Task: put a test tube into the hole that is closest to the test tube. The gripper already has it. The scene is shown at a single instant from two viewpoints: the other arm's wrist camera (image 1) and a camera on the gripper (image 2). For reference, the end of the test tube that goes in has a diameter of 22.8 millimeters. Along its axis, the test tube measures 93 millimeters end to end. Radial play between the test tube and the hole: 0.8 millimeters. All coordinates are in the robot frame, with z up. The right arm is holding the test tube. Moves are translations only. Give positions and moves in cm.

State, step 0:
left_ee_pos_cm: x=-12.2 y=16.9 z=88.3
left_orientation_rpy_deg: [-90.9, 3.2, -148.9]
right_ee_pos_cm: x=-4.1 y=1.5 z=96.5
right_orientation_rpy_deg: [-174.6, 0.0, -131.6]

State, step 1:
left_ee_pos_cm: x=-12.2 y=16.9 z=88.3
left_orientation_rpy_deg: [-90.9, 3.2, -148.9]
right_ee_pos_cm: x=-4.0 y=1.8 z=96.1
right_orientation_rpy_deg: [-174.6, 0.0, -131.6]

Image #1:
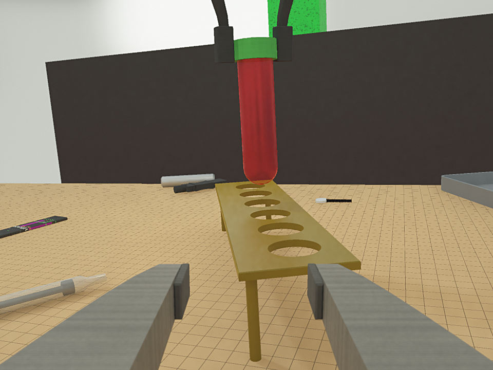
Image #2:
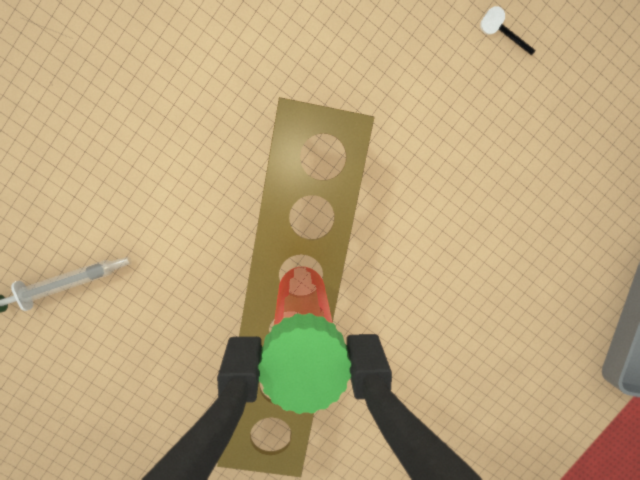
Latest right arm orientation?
[-174.6, 0.0, -131.6]
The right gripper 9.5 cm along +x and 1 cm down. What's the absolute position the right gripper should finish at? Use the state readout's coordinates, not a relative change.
x=5.5 y=1.8 z=95.1
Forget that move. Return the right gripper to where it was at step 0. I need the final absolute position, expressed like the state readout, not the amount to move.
x=-4.1 y=1.5 z=96.5
